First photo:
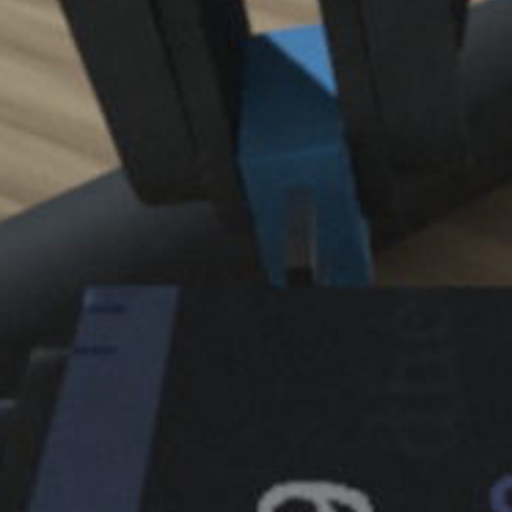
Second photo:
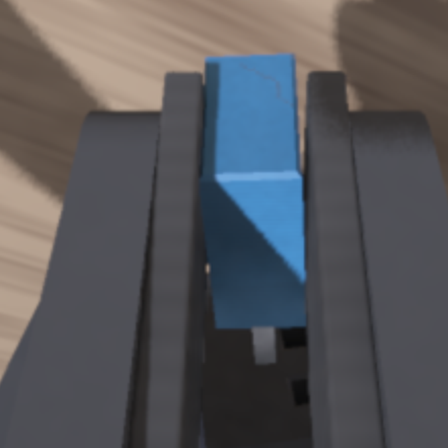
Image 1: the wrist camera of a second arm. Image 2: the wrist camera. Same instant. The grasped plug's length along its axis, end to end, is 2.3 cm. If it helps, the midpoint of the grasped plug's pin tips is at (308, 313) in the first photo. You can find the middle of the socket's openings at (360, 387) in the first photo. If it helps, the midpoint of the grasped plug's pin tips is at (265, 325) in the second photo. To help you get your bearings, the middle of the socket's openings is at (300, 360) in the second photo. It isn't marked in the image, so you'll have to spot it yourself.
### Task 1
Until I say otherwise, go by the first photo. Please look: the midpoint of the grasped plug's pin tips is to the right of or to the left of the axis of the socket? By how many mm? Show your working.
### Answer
Leading end at (308, 313), socket at (360, 387)
Gap along the axis ≈ 5.8 mm
Pushed straight in, it lands at (304, 385)
Its miss has a component of 56.6 px left
Scale that way ≈ 19.28 px/mm
Offset = 56.6 / 19.28 = 2.9 mm
=> left, 2.9 mm

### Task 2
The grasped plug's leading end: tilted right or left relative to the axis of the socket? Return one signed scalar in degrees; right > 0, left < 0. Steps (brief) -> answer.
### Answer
Leading end at (308, 313)
20 mm back along its center line: (307, 119)
If it were straight, that would be at (321, 118)
The difference has a component of 14.4 px left
At about 14.94 px/mm, that's 14.4 / 14.94 = 1.0 mm
Its tail end leans asin(1.0 / 20) = 3° that way, so its leading end points right
=> 3

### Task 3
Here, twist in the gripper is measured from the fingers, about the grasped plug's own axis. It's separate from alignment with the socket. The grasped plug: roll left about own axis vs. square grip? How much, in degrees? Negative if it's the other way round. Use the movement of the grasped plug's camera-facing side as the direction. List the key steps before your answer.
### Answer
Across its leading end, its midline runs from (295, 315) to (322, 311)
Square in the fingers, that would run from (295, 315) to (322, 311)
So it's rolled about 0°
=> 0

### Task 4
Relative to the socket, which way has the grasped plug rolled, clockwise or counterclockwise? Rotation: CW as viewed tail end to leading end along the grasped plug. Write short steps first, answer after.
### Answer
Across its leading end, its midline runs from (295, 315) to (322, 311)
Matched to the socket, that would run from (294, 313) to (322, 312)
So it's rolled about 9° clockwise
=> clockwise

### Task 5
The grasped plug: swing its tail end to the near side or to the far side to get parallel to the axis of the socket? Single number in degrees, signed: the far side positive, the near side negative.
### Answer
0

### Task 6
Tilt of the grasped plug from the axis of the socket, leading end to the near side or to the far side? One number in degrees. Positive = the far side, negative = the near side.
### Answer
0
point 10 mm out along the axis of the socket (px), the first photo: (362, 267)
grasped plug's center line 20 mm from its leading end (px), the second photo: (251, 142)
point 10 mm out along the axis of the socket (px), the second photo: (304, 284)
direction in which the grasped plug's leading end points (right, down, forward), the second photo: [0.06, 0.78, 0.62]
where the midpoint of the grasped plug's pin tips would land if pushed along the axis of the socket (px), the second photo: (264, 367)
